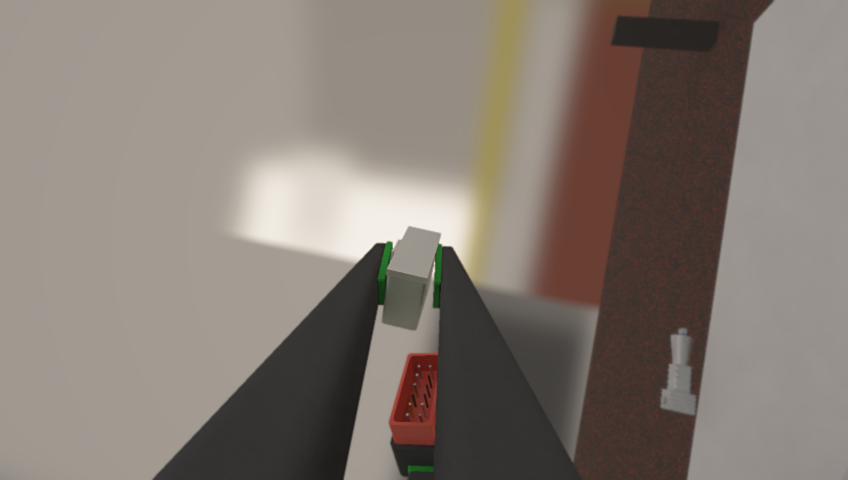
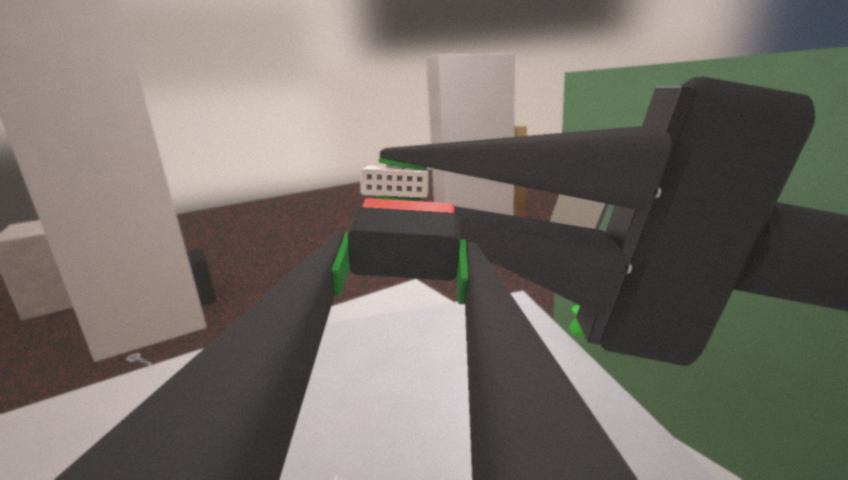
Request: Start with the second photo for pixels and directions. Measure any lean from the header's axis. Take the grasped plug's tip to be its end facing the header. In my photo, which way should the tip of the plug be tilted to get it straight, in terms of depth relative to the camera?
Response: Away from the camera

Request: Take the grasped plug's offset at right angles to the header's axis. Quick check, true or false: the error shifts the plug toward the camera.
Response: False

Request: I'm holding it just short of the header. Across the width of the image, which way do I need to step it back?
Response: To the right.

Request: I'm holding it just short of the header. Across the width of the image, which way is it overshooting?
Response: To the left.

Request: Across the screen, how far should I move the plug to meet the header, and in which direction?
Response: 8.2 mm to the right
